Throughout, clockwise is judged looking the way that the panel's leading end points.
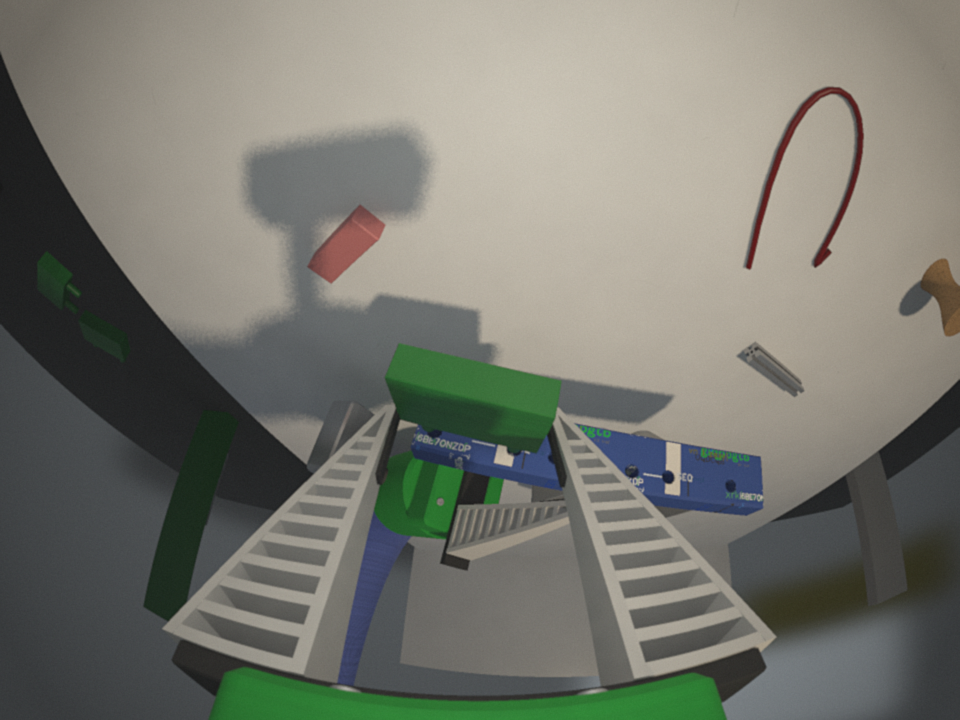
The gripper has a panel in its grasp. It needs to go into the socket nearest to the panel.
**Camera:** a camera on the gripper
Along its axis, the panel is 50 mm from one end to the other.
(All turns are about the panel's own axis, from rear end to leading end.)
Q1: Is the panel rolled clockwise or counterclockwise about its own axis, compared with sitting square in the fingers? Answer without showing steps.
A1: Clockwise
